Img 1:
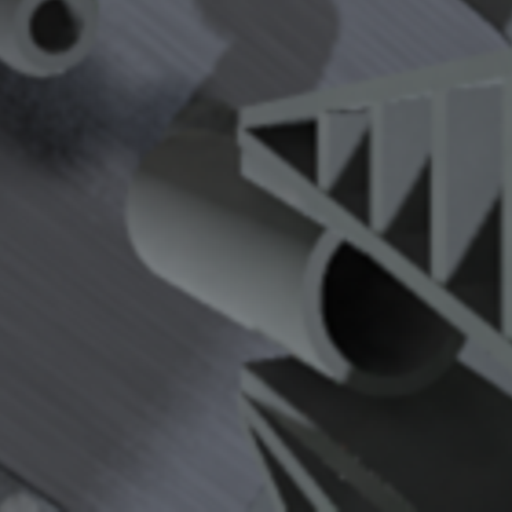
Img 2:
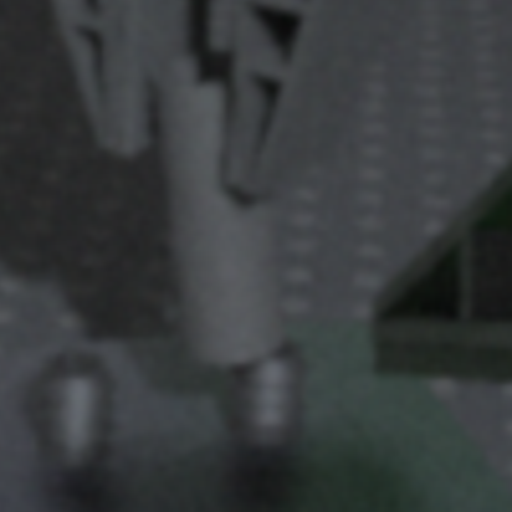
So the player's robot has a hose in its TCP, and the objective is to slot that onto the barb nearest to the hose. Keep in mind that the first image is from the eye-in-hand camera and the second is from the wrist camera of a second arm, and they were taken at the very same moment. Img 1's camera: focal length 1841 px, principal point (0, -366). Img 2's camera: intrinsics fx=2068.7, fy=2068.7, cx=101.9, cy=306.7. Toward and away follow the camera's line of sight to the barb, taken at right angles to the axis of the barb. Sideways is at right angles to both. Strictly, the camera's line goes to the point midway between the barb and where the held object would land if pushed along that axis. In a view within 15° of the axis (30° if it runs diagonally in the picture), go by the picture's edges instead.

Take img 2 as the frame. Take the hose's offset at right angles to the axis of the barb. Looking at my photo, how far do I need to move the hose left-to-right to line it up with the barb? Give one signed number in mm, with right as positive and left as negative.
+5 mm
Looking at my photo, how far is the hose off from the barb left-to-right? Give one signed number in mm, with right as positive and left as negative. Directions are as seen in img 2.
-5 mm
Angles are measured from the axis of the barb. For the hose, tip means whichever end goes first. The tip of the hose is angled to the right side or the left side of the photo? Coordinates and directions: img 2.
It is angled to the right side.
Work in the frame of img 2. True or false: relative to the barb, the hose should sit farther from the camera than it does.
True
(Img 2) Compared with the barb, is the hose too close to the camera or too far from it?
Too close
